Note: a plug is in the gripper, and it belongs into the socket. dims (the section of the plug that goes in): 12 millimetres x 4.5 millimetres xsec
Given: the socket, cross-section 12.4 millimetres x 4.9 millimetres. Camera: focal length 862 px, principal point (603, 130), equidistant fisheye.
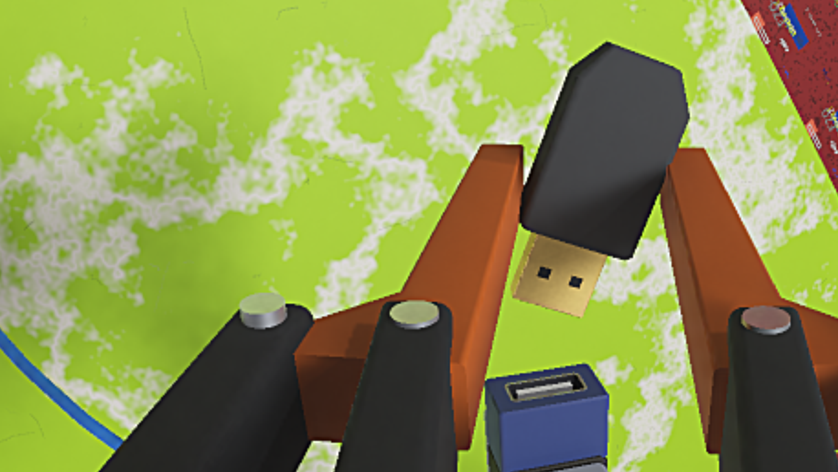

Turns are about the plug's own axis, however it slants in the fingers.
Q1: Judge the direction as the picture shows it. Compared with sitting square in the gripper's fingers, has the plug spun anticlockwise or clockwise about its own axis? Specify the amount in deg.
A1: anticlockwise, 11°
